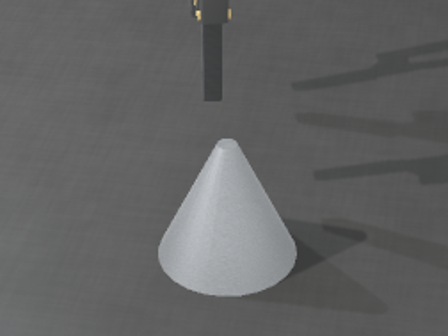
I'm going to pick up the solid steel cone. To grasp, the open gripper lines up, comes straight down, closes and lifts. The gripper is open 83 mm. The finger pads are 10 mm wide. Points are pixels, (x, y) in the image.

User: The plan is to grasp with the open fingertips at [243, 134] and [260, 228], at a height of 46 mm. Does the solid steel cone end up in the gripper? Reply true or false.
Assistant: false
